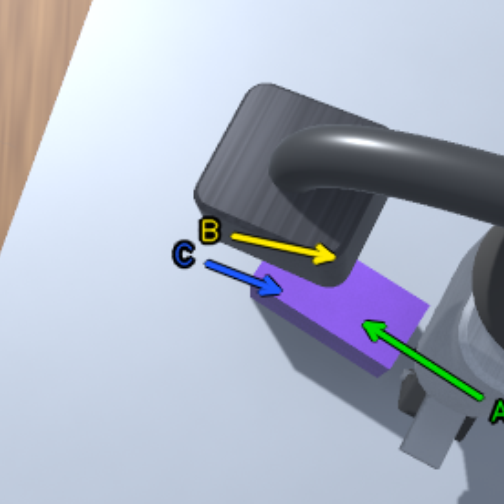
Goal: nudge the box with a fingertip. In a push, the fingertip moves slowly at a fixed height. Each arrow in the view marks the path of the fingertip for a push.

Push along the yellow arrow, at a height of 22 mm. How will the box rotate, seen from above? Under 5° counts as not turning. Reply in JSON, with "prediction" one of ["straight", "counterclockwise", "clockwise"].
{"prediction": "clockwise"}
